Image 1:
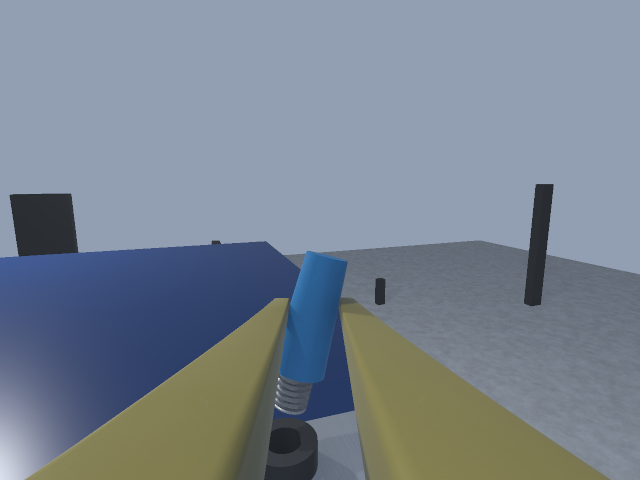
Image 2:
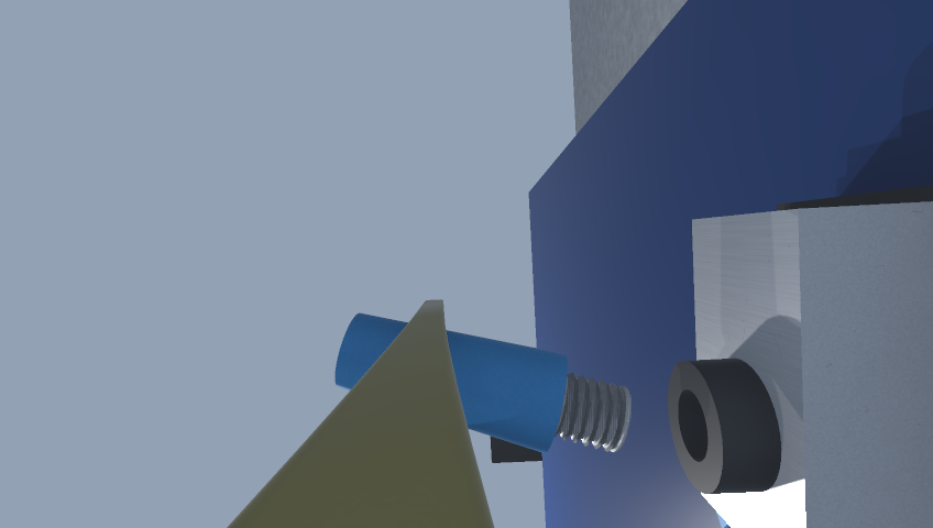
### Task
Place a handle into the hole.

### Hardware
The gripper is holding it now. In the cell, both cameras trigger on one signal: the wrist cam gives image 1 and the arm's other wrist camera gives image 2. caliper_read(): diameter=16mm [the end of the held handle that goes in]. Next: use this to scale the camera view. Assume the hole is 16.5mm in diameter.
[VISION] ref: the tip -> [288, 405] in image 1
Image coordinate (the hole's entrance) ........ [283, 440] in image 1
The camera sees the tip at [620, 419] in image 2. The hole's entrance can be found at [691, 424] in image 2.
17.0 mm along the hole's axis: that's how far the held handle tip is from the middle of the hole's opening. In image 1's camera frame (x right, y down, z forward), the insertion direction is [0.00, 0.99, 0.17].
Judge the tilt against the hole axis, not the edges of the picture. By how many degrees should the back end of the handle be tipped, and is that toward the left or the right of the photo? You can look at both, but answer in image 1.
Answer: 15°, toward the left.
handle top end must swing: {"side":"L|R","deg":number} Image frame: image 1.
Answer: {"side":"L","deg":15}
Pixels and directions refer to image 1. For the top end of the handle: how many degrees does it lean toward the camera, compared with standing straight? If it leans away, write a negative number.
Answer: -7°
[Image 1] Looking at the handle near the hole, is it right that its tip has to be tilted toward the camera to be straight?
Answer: No
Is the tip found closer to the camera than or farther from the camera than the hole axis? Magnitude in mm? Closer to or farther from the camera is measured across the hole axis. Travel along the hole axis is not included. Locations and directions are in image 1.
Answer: 0.3 mm closer
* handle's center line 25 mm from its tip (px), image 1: [303, 350]
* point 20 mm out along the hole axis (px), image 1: [283, 399]
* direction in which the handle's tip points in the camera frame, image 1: [-0.25, 0.97, 0.02]
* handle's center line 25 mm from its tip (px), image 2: [518, 392]
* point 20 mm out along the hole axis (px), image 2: [607, 428]
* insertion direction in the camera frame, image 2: [1.00, -0.05, -0.02]
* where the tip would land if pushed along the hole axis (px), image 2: [693, 416]
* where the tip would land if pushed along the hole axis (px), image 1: [289, 440]
